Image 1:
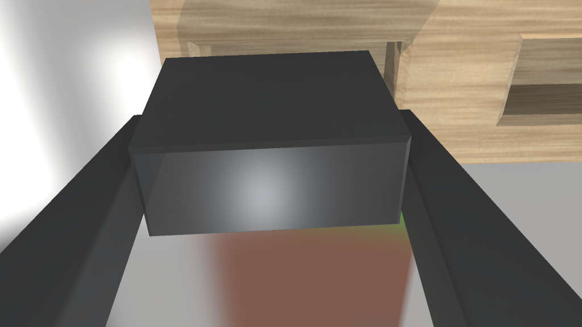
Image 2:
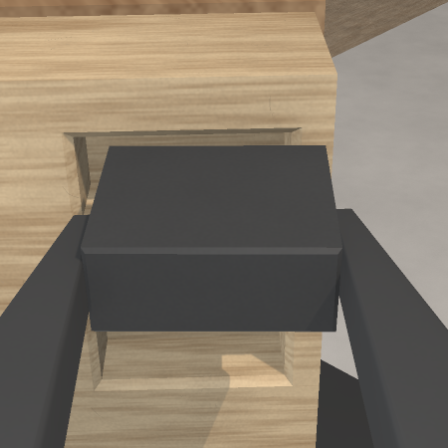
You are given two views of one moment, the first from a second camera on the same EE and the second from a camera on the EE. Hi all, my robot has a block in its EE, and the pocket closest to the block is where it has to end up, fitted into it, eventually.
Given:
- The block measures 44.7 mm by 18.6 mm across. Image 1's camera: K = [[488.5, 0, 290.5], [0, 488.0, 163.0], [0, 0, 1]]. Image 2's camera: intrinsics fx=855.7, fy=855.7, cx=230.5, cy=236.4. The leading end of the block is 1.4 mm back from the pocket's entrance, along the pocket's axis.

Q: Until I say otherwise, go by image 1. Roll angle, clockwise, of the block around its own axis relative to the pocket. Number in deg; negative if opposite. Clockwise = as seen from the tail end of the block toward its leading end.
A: 0
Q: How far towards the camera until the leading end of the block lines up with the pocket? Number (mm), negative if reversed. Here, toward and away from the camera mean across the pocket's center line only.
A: 0.3
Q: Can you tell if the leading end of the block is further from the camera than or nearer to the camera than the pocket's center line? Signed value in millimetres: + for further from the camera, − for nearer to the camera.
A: 0.3
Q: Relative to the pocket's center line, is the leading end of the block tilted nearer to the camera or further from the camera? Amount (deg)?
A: 2 degrees further
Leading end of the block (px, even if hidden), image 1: (269, 90)
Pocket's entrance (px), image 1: (300, 87)
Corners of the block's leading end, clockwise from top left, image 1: (170, 59), (364, 52), (359, 119), (181, 126)
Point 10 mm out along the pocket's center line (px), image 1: (301, 108)
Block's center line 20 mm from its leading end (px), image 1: (271, 134)
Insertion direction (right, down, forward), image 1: [-0.01, -0.59, 0.81]
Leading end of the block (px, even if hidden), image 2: (218, 182)
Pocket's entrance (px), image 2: (184, 180)
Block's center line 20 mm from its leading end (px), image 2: (215, 234)
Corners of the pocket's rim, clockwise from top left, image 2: (71, 141), (292, 136), (289, 218), (81, 223)
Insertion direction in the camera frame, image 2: [-0.03, -0.53, 0.85]
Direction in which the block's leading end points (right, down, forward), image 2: [0.01, -0.56, 0.83]
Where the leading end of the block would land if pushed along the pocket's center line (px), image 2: (218, 179)
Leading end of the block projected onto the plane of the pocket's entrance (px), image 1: (269, 88)
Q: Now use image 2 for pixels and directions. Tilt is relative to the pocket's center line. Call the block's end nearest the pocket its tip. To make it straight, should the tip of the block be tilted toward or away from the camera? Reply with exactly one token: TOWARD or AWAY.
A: AWAY
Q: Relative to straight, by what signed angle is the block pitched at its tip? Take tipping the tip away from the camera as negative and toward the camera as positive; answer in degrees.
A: +2°
